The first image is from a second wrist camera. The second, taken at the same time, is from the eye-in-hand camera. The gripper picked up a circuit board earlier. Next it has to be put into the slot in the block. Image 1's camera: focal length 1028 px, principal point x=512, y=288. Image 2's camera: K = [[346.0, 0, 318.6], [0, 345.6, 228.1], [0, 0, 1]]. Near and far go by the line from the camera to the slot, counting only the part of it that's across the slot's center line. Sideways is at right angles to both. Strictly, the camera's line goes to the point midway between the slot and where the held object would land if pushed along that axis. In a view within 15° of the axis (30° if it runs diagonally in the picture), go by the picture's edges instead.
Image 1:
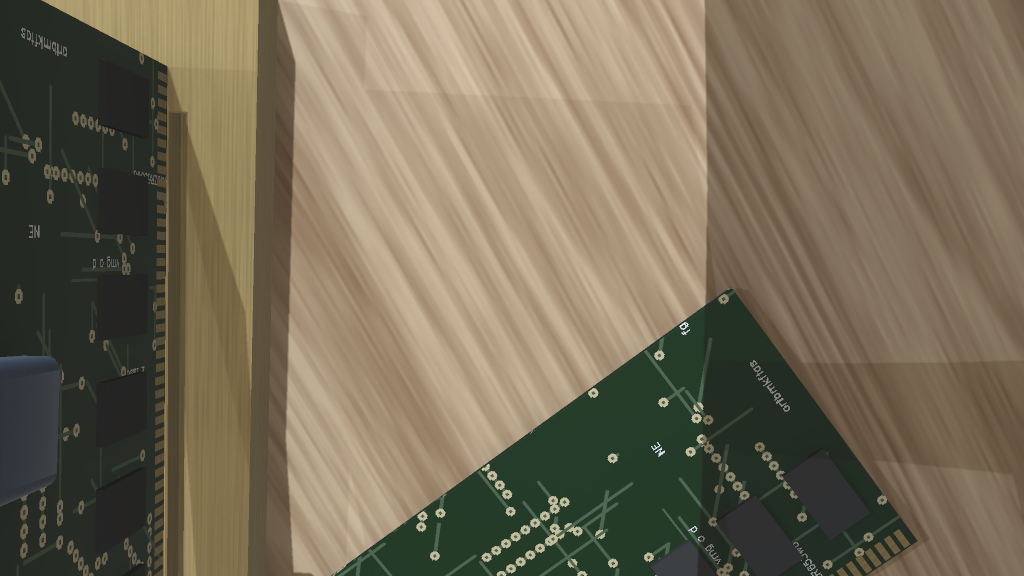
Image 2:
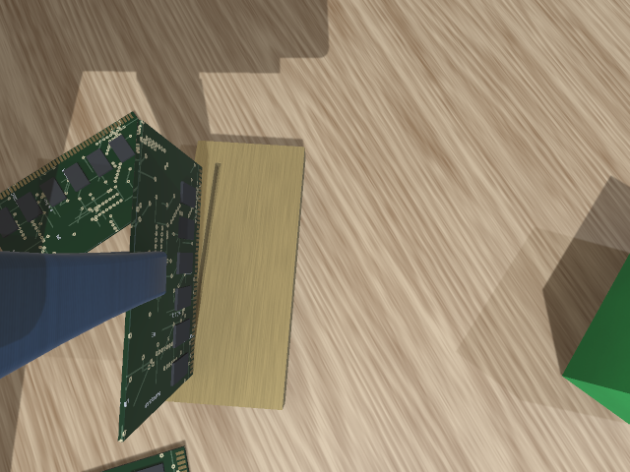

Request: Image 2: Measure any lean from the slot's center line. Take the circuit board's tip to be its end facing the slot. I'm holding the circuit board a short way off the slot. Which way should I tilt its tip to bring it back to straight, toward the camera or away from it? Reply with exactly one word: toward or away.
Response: toward
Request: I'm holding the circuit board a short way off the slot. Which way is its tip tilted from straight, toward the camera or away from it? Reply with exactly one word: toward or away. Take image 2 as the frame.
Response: away
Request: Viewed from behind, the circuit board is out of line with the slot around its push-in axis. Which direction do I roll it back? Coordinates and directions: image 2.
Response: Clockwise
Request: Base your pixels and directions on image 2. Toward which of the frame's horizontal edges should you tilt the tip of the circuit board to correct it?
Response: Toward the bottom edge
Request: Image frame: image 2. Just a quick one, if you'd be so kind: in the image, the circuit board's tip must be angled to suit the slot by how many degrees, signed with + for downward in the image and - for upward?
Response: +8°
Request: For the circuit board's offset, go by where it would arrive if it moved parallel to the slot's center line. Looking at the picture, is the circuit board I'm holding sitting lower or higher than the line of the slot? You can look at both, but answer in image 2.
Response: lower
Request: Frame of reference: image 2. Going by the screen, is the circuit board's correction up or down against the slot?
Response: The correction is up on the screen.
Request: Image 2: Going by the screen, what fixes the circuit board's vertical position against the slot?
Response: Bring it higher
